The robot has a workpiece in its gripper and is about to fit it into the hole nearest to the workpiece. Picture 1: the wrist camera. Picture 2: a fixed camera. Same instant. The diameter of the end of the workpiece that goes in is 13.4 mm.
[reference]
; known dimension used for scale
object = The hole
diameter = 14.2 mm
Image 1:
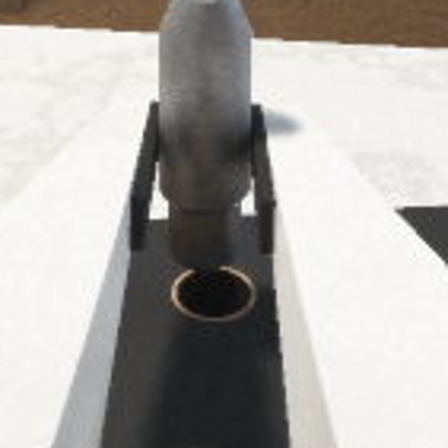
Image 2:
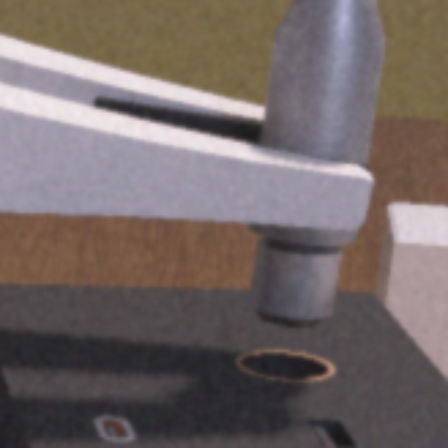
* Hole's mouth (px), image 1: (213, 292)
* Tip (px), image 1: (204, 258)
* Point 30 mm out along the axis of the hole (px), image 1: (219, 141)
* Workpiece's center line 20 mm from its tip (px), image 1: (205, 155)
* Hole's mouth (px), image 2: (285, 365)
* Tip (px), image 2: (288, 319)
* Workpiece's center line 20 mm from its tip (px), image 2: (307, 193)
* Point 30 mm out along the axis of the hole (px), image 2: (307, 177)
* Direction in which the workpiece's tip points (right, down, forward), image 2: [-0.08, 0.89, 0.44]
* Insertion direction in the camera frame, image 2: [-0.05, 0.88, 0.47]
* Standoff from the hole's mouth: 7.0 mm
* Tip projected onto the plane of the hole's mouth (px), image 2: (283, 362)
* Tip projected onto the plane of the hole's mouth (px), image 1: (203, 292)

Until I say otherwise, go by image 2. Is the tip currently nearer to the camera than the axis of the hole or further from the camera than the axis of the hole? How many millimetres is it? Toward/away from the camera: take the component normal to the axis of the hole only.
1.8 mm further

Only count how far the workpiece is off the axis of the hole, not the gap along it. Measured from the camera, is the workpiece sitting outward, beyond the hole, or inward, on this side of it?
Outward

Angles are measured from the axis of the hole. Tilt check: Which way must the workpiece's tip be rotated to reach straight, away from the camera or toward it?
The tip must be rotated 2° away from the camera.

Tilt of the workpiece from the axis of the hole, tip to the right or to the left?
Left

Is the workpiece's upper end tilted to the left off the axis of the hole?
No
